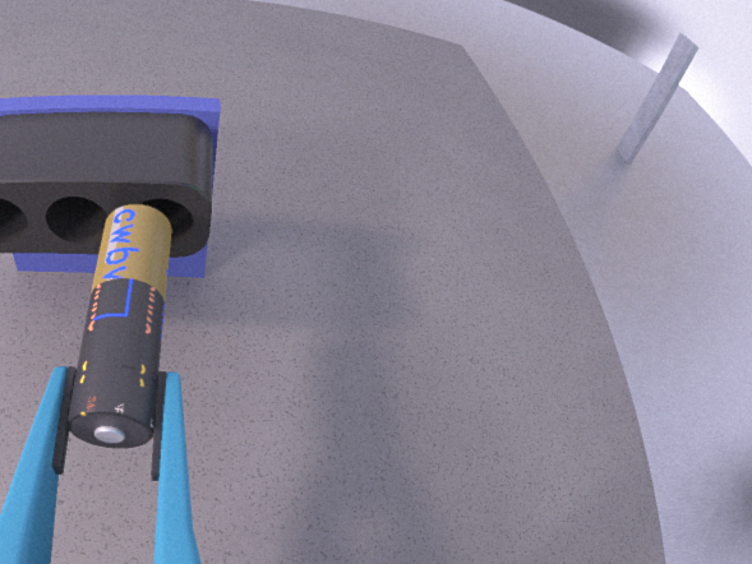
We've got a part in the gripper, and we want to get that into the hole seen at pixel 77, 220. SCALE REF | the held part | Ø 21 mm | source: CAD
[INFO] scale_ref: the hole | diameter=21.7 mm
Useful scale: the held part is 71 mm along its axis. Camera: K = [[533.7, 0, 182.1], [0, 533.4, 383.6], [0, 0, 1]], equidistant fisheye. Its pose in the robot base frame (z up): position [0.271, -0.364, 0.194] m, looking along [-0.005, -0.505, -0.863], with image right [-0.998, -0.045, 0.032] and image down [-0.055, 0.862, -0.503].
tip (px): [138, 228]
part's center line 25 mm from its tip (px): [129, 288]
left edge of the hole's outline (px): [45, 215]
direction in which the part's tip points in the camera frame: [0.05, -0.86, 0.50]
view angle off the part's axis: 44 degrees
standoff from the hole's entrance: 7.7 mm
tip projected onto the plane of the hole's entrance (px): [140, 212]

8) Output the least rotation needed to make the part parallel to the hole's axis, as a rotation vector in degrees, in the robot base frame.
[0, 0, 0]

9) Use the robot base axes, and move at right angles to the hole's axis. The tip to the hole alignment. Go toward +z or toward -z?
-z

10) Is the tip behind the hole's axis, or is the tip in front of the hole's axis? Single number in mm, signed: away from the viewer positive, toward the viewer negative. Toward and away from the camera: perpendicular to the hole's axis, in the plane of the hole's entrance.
-8.9

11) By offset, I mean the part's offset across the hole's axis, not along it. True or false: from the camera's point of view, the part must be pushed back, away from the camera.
True

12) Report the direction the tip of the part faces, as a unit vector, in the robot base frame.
[-0.01, -1.00, 0.00]

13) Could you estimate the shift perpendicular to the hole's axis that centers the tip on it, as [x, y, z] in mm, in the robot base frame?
[21.5, 0.0, -4.4]
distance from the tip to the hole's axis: 21.9 mm
